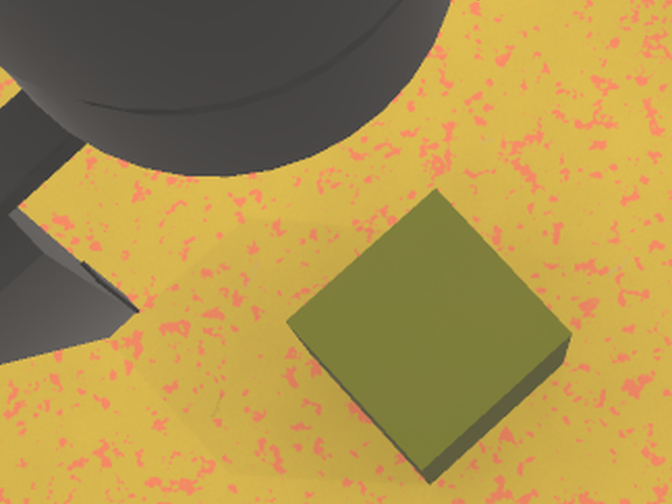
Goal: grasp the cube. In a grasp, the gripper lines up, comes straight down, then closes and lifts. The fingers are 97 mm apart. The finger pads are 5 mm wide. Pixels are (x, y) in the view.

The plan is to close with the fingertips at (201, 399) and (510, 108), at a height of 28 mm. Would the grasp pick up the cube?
No
